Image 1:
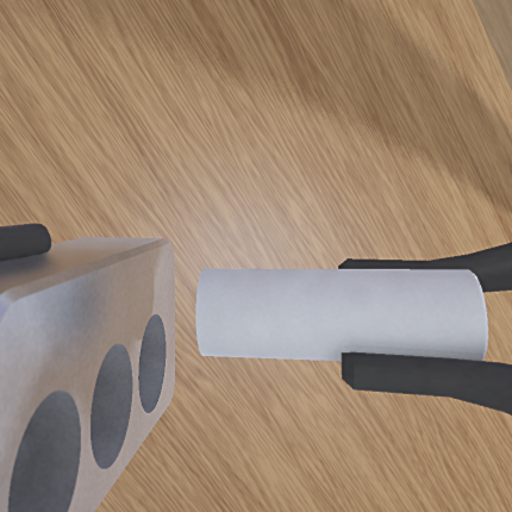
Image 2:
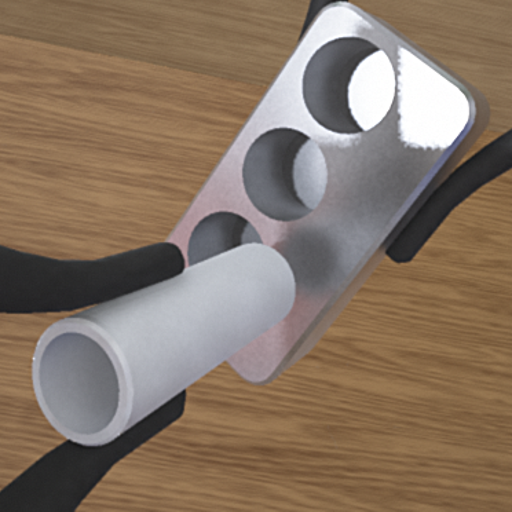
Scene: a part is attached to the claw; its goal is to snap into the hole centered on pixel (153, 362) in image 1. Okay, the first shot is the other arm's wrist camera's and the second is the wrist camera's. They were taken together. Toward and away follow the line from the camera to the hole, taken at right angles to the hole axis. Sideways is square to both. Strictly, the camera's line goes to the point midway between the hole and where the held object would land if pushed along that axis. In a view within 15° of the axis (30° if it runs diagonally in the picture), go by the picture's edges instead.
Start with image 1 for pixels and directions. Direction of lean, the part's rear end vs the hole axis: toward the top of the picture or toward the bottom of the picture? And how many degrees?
1.6 degrees up
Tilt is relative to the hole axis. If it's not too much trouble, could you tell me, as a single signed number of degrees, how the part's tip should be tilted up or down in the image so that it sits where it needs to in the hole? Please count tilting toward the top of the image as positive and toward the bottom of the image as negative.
+1.6°
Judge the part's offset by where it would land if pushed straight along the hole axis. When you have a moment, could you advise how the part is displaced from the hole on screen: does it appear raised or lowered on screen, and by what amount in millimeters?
Raised, 11 mm
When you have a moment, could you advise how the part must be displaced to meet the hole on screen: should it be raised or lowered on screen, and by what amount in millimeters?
Lowered, 11 mm
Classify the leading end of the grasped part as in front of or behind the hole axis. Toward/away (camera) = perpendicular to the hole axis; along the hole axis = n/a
in front
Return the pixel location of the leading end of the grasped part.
(204, 311)
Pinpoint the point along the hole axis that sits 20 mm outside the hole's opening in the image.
(241, 368)
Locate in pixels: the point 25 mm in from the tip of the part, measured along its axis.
(329, 314)
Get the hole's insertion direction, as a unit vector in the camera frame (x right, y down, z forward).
[-0.97, 0.01, 0.24]
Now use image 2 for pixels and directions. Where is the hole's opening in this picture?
(225, 256)
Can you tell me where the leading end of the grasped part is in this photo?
(257, 285)
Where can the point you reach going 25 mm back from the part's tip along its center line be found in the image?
(188, 322)
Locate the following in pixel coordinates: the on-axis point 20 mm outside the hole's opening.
(175, 274)
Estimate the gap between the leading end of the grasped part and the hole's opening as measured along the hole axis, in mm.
13
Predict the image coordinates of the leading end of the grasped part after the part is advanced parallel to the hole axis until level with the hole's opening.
(285, 271)
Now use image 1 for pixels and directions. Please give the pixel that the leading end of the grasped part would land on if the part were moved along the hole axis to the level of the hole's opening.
(142, 308)
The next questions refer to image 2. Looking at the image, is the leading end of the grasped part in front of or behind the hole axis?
in front
